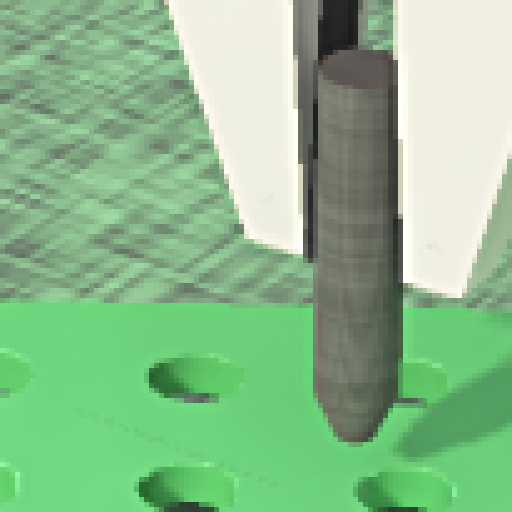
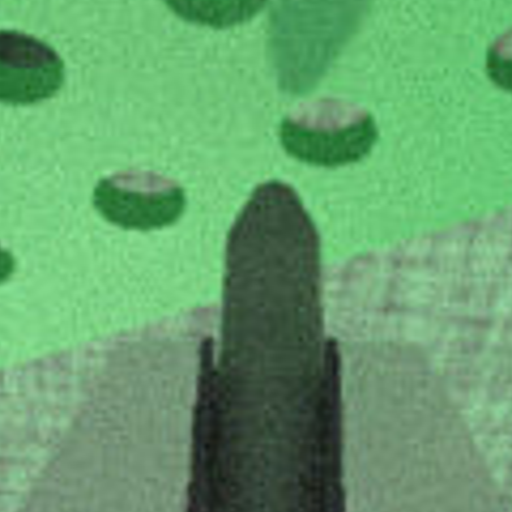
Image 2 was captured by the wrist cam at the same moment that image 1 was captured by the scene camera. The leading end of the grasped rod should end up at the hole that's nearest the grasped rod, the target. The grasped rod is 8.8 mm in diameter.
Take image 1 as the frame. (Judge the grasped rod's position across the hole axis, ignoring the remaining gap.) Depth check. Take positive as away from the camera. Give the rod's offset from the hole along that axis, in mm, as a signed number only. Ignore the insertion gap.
+1
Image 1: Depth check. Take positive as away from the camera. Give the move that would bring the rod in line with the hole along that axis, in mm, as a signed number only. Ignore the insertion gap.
-1
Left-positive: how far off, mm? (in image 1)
5 mm
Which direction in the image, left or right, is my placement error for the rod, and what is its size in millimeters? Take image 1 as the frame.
Left, 5 mm
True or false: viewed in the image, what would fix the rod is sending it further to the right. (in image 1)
True
